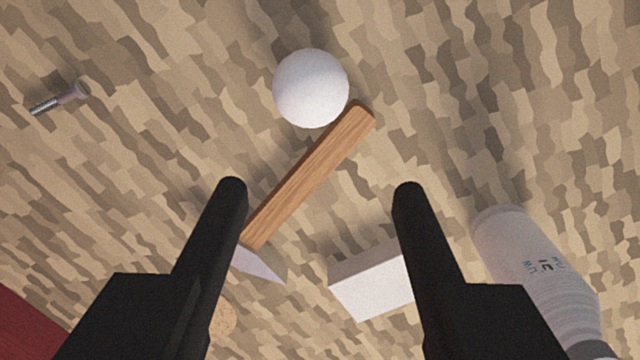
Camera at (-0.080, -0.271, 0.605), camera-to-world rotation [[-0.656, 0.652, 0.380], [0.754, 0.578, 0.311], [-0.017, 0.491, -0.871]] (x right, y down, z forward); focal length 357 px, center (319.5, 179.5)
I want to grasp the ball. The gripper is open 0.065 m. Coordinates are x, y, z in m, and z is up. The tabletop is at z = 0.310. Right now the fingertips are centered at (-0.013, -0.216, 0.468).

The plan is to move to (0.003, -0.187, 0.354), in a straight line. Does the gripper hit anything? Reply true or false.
false

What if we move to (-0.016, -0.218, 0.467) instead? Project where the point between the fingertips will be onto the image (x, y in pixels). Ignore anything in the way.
(319, 191)

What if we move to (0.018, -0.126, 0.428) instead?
(391, 271)
